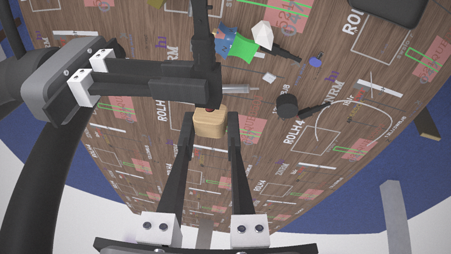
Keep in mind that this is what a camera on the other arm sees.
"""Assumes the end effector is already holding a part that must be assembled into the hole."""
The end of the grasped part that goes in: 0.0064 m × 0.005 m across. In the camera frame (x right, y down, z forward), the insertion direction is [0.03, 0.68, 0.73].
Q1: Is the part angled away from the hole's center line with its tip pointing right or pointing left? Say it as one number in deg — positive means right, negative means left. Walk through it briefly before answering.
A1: Tip at (209, 108)
50 mm back along its center line: (203, 50)
If it were straight, that would be at (203, 50)
The difference has a component of 0.1 px left
At about 1.61 px/mm, that's 0.1 / 1.61 = 0.1 mm
Its rear end leans asin(0.1 / 50) = 0° that way
So: 0

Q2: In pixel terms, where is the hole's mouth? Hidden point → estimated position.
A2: (210, 108)

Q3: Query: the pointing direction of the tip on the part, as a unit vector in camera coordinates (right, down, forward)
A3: [0.04, 0.69, 0.72]

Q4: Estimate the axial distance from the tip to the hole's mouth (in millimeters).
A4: 0.2 mm

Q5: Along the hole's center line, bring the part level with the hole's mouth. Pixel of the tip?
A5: (209, 108)

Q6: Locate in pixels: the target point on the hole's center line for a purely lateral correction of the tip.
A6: (210, 108)
